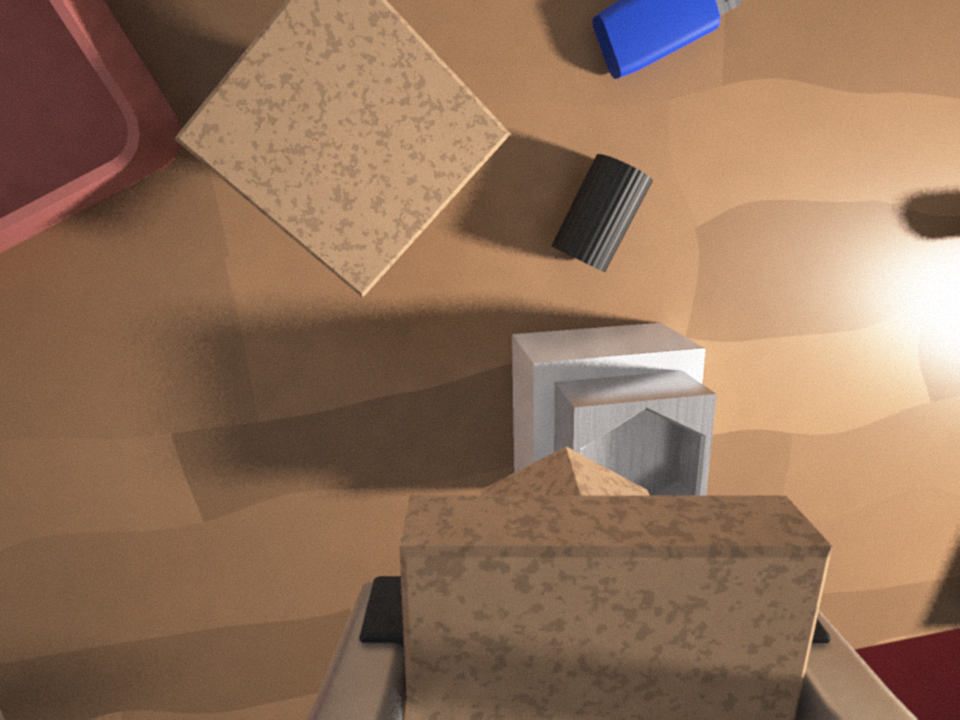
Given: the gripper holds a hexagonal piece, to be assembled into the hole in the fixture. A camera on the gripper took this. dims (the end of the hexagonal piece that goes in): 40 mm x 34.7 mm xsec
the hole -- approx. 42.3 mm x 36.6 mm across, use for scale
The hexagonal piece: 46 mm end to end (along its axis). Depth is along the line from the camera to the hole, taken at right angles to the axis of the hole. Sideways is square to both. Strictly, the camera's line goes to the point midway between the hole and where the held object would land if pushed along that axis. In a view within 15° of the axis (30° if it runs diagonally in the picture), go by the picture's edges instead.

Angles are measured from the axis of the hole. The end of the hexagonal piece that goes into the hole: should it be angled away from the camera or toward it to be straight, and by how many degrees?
Toward the camera, 5°

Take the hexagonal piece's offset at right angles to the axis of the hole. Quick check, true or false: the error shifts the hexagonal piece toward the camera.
True

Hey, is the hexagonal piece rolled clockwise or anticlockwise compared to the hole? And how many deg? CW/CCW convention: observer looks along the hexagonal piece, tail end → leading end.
clockwise, 2°

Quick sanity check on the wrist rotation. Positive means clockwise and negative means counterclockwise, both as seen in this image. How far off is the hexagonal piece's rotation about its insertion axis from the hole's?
2°

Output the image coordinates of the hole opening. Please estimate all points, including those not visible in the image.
[642, 475]

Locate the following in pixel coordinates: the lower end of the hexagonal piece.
[561, 530]

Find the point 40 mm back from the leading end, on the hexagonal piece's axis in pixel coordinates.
[596, 685]

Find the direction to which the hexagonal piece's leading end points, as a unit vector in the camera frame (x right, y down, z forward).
[0.00, -0.31, 0.95]

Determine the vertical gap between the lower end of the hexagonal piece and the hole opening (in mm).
42.9 mm

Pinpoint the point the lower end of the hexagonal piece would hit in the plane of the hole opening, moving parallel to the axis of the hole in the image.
[518, 441]
